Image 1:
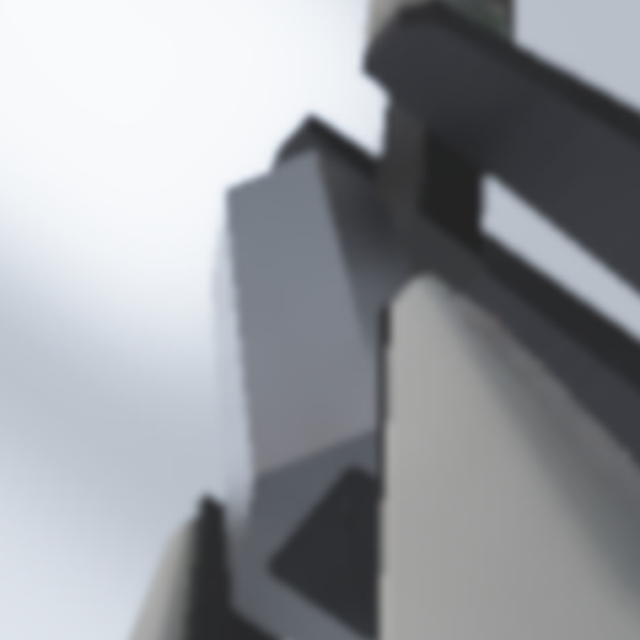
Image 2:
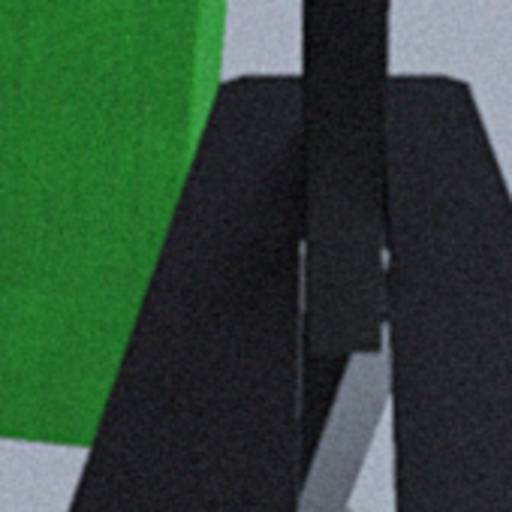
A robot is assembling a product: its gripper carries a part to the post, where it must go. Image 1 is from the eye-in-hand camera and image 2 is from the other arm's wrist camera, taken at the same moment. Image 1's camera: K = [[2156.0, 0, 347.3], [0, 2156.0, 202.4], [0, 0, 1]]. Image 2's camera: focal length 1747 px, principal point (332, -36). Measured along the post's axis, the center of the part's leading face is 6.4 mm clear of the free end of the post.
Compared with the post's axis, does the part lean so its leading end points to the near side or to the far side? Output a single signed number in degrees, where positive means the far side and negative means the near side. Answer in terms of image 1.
11
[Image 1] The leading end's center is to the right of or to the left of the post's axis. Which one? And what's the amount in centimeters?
left, 0.88 cm
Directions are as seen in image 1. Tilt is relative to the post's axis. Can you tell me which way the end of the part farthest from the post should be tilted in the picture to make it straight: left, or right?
Left
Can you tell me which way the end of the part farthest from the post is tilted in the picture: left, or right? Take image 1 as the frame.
Right
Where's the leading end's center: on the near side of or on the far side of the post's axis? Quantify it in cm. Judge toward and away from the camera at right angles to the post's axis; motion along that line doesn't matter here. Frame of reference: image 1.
near side, 0.44 cm
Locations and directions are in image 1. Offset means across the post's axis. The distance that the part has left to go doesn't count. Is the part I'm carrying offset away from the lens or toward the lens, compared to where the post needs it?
It's offset toward the lens.
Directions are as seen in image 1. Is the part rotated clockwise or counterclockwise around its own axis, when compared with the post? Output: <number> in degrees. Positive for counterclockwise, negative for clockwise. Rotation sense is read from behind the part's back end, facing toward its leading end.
0
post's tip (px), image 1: (424, 269)
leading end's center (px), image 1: (298, 242)
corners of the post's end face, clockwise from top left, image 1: (418, 213), (487, 265), (430, 324), (361, 273)
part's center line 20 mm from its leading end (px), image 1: (319, 343)
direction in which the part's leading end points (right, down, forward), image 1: [-0.08, -0.28, 0.96]
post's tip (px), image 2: (343, 324)
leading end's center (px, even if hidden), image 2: (354, 290)
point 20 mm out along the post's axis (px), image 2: (342, 475)
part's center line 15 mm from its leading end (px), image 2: (317, 396)
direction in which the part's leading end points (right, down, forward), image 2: [0.23, -0.78, -0.58]
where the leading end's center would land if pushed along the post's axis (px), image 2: (355, 240)
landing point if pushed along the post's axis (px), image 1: (306, 199)
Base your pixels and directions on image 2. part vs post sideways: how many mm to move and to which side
1.0 mm, left
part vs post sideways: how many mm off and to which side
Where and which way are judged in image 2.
1.0 mm, right
